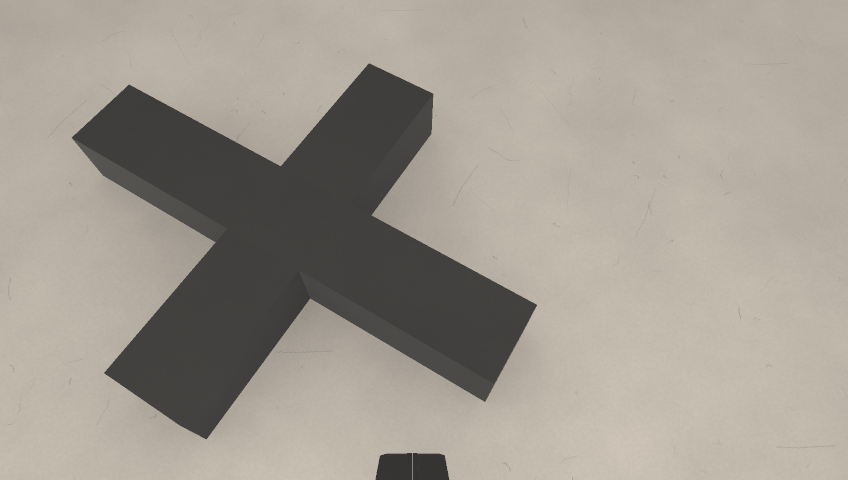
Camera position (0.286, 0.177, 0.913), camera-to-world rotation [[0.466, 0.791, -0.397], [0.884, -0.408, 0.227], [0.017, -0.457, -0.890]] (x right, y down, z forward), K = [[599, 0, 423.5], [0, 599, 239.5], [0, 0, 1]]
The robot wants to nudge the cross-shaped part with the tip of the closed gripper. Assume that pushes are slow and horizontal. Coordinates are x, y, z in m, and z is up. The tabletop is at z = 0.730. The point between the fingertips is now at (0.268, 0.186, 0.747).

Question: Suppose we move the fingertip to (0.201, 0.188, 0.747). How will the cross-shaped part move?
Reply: It slides, and turns counterclockwise by about 5° (seen from above).

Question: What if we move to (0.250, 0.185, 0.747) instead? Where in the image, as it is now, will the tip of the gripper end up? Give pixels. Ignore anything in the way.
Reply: (378, 399)

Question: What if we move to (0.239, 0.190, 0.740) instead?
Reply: (378, 363)
